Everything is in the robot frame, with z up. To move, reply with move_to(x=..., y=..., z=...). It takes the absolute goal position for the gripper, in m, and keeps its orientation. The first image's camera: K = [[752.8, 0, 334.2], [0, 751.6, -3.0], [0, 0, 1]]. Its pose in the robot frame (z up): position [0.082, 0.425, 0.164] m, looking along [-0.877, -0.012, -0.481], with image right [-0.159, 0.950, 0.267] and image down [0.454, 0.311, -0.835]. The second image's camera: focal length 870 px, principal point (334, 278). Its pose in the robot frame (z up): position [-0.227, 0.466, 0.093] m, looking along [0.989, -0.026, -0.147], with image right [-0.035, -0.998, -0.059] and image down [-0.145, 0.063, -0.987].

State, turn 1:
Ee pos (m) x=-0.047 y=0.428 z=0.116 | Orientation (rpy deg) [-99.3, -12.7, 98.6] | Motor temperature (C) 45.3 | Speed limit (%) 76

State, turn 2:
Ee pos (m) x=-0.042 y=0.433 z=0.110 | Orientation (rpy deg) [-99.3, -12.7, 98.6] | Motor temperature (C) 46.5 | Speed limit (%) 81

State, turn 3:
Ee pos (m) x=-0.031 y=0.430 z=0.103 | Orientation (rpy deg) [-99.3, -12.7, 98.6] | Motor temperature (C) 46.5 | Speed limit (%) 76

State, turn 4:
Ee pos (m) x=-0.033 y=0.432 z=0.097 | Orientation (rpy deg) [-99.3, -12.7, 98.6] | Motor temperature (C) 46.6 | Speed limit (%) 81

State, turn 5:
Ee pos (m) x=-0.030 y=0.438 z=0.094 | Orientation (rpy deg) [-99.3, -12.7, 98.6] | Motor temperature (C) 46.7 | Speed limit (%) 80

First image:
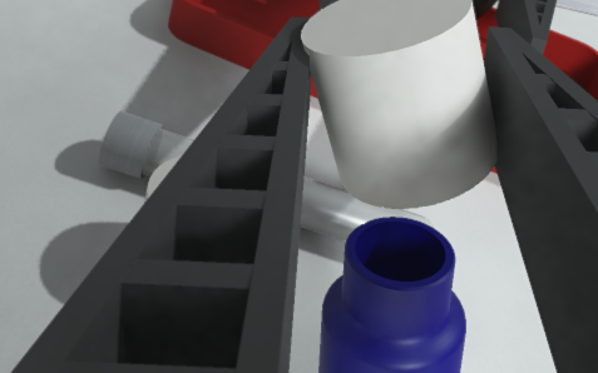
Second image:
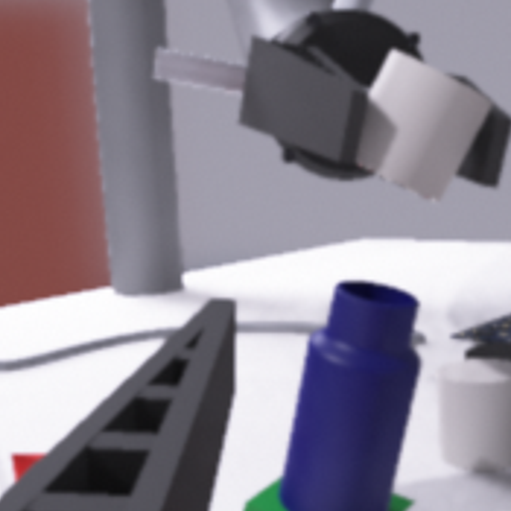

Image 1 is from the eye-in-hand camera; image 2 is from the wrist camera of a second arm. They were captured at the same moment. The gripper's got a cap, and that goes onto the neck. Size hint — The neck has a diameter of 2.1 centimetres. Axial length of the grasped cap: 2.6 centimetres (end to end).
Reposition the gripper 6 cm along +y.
move_to(x=-0.030, y=0.498, z=0.094)

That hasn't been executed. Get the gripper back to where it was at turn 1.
move_to(x=-0.047, y=0.428, z=0.116)
